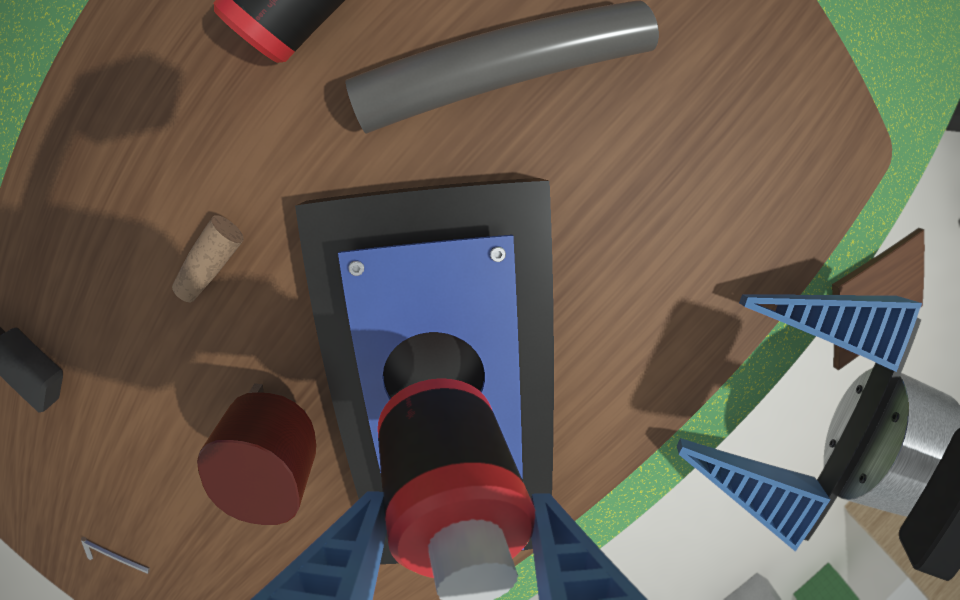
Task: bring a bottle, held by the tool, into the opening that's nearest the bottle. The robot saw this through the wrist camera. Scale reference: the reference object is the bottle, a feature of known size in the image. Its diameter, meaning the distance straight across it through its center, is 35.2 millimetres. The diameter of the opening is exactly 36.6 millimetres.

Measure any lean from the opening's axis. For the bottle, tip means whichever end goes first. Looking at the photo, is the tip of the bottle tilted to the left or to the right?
To the left.

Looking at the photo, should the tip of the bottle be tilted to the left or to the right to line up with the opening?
To the right.

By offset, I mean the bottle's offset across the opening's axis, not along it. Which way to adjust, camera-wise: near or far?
Near.

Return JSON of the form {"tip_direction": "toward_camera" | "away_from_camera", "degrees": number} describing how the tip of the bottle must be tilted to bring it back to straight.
{"tip_direction": "away_from_camera", "degrees": 5}

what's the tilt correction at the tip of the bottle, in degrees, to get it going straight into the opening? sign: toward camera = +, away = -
-5°
